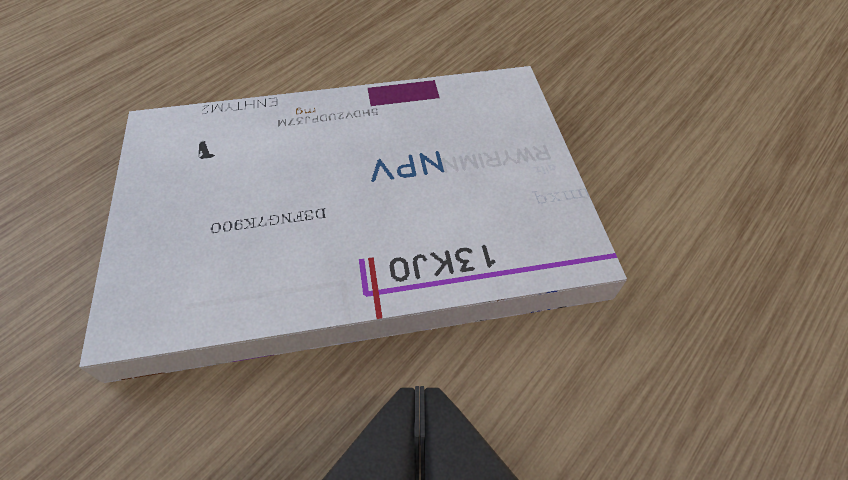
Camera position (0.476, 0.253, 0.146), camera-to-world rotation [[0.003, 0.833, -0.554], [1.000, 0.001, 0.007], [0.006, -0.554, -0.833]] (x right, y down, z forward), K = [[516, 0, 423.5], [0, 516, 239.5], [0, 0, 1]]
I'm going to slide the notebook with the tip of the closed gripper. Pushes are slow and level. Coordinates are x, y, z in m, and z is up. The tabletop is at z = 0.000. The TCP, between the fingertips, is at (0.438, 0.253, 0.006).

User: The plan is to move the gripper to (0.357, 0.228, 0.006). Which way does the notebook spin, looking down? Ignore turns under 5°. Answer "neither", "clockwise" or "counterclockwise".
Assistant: neither

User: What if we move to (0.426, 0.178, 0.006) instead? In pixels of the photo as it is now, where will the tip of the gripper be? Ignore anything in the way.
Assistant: (150, 367)

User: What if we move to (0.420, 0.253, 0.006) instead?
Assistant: (419, 348)
